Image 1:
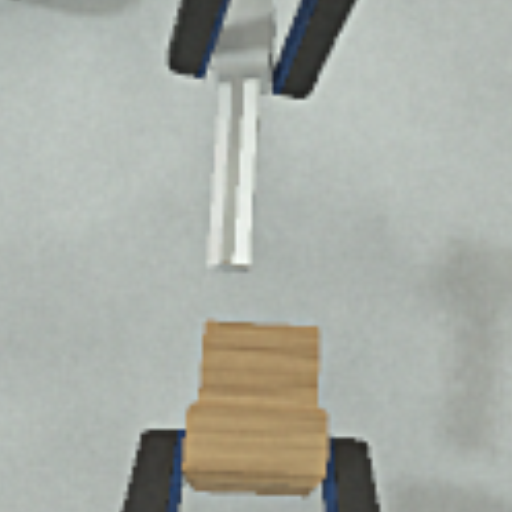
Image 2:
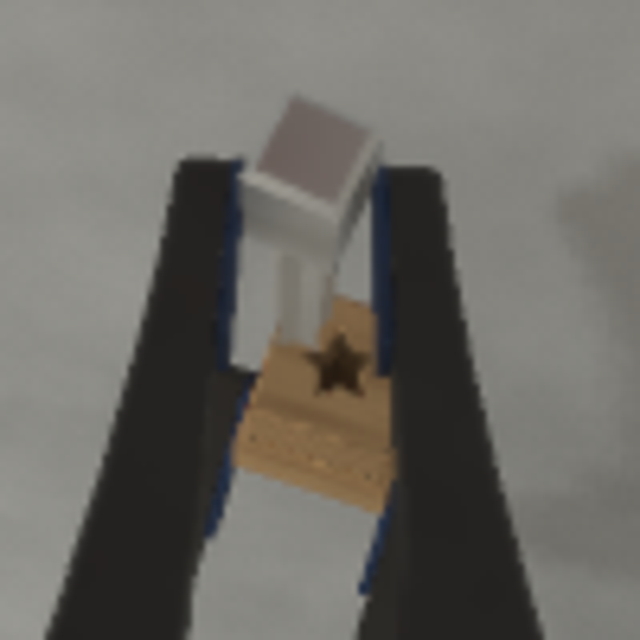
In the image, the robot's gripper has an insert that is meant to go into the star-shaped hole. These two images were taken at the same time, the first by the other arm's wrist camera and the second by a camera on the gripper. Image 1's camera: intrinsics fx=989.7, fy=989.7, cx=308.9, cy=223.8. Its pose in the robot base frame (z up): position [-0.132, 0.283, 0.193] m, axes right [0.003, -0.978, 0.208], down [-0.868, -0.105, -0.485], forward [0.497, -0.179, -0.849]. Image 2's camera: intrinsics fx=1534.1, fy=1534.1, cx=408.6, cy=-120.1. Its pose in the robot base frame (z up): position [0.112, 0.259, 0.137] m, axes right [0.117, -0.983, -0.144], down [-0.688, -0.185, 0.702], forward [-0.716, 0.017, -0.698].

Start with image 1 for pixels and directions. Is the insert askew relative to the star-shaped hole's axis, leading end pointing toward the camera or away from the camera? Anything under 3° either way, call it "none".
none

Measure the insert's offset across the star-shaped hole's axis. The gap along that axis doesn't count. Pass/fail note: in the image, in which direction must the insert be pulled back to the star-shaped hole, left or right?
Right

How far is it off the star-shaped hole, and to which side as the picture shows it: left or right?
6 mm to the left
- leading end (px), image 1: (230, 269)
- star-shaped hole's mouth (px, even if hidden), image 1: (260, 336)
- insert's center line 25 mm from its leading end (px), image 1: (239, 132)
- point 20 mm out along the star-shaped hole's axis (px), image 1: (267, 221)
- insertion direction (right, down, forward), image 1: [-0.04, 0.93, -0.35]
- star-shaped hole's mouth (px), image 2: (339, 365)
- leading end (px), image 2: (299, 323)
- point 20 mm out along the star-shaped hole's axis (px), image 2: (348, 311)
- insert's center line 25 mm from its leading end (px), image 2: (305, 248)
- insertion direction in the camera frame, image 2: [-0.09, 0.57, 0.82]
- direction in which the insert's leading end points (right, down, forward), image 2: [-0.08, 0.56, 0.83]
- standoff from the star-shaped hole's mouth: 11 mm
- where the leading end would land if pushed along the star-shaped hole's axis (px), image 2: (296, 352)
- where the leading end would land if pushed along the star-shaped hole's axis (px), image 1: (226, 334)

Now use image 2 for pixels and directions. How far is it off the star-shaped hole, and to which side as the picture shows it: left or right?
6 mm to the left

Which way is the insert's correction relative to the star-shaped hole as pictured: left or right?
Right

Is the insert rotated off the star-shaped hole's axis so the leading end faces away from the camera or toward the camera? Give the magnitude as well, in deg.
1° away
